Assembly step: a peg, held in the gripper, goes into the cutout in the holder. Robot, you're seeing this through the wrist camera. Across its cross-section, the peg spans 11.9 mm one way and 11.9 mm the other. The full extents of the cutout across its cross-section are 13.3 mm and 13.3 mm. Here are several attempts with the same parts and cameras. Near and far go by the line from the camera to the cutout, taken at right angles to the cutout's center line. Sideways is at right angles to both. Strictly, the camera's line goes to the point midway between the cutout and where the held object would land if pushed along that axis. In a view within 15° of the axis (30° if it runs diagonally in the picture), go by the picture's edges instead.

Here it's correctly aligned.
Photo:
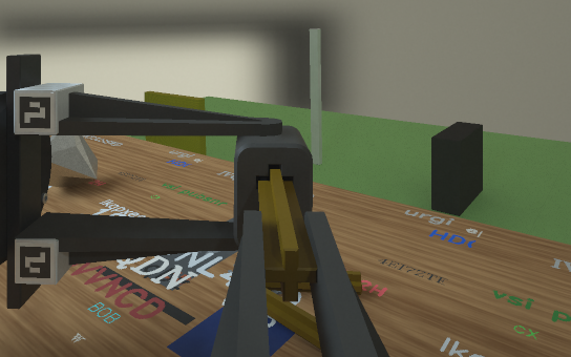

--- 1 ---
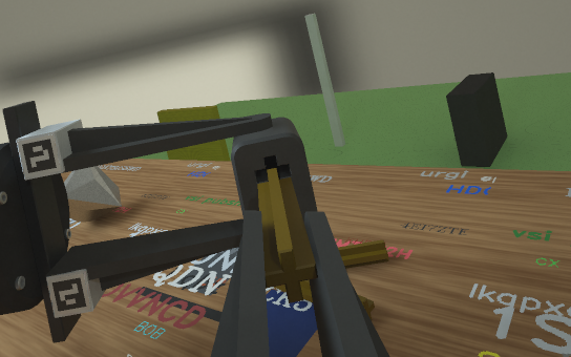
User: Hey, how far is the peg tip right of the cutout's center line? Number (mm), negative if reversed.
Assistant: 0
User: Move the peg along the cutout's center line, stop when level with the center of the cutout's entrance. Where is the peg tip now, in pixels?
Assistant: [273, 174]

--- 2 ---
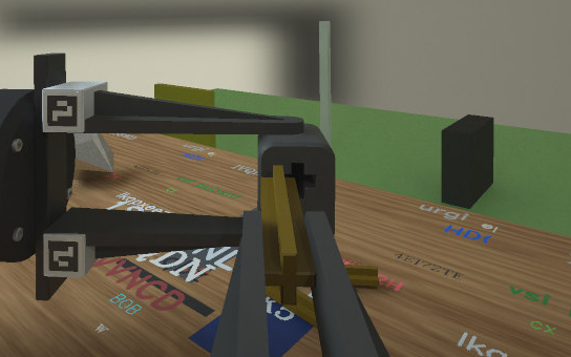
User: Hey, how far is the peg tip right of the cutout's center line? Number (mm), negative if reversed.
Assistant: -7
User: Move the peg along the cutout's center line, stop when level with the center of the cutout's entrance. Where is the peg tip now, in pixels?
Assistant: [277, 176]

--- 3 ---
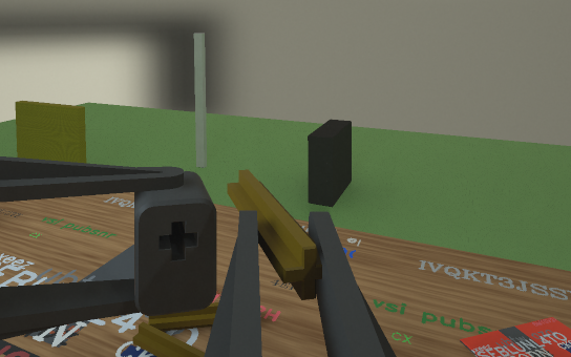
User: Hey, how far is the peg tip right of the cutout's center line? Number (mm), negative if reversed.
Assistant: 28
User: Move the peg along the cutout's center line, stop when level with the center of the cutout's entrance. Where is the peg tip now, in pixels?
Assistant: [241, 184]

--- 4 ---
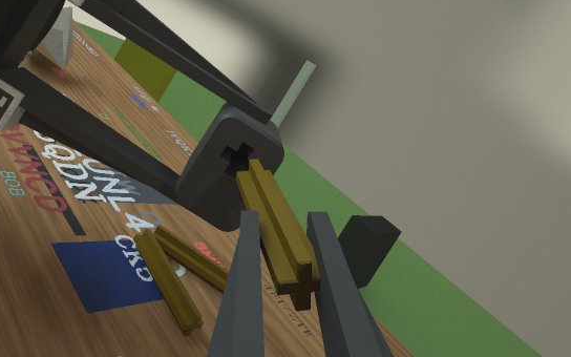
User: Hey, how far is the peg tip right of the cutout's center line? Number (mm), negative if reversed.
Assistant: 5
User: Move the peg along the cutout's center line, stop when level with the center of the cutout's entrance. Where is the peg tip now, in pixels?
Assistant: [252, 170]

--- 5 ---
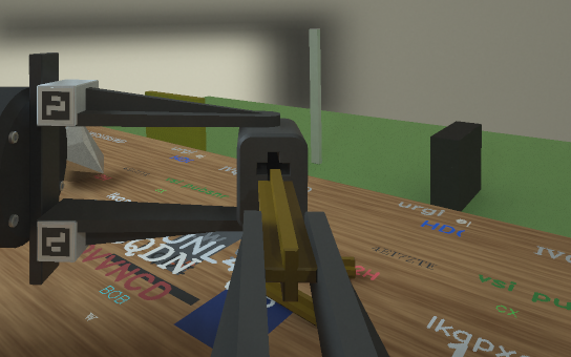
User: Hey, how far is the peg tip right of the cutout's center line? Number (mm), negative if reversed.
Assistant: 0
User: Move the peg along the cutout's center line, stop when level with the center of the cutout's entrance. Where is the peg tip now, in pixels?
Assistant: [272, 168]

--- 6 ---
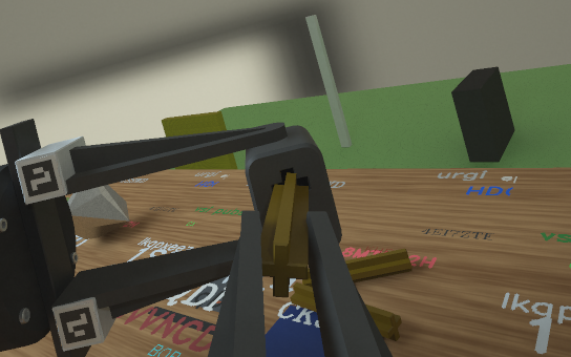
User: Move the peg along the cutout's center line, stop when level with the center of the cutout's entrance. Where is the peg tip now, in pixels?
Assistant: [291, 188]

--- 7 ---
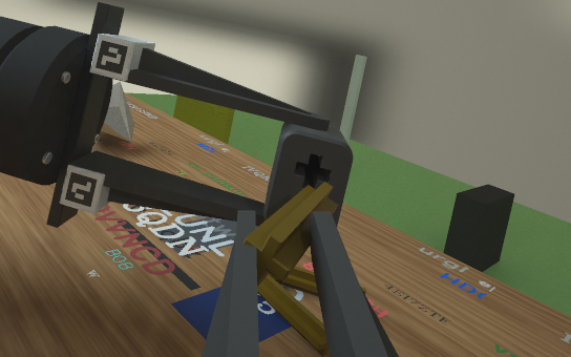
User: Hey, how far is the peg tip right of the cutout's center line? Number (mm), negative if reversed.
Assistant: 1
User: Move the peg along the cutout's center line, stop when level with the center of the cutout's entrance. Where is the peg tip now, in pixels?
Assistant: [318, 185]
